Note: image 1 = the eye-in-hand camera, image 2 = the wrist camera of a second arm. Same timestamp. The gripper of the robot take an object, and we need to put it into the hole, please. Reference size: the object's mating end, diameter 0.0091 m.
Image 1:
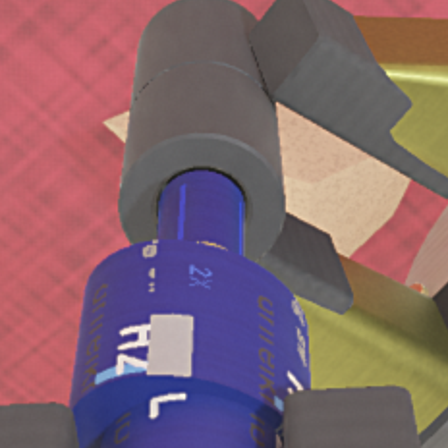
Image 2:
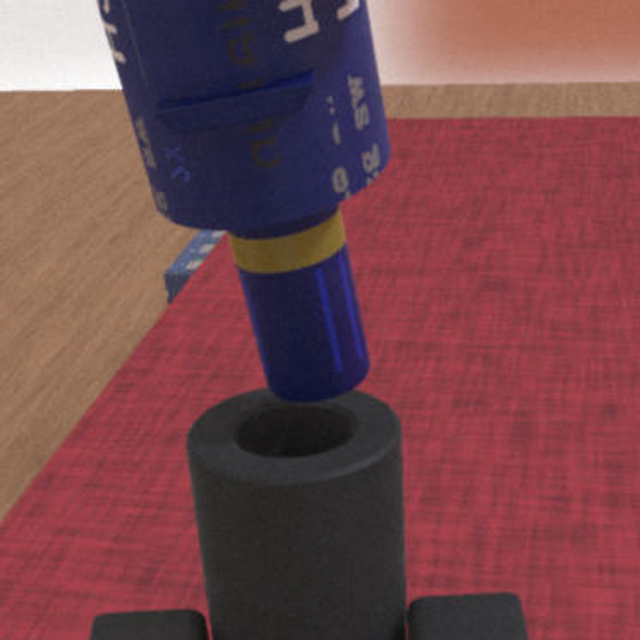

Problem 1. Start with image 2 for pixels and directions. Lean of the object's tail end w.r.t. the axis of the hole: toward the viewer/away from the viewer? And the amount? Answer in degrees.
4.1 degrees toward

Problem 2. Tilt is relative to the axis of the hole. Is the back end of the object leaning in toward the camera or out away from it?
toward

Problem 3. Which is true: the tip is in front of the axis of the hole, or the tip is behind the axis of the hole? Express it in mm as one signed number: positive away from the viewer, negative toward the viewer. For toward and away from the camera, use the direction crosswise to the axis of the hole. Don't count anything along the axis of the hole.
1.7

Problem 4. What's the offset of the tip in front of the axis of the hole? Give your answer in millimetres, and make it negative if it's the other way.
-1.7
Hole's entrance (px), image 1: [201, 210]
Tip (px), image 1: [201, 203]
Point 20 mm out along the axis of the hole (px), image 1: [200, 310]
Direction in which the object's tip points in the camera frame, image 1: [0.03, -0.65, 0.76]
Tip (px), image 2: [319, 376]
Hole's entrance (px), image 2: [293, 426]
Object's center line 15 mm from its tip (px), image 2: [282, 212]
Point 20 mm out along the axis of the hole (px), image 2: [274, 197]
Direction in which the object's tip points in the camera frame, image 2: [0.18, 0.81, 0.56]
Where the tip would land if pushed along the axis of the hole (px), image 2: [322, 416]
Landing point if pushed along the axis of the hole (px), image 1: [202, 186]

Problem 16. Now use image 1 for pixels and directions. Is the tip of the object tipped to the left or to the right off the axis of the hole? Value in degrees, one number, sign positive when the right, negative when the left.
0.9

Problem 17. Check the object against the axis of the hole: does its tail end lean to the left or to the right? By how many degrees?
0.9 degrees left
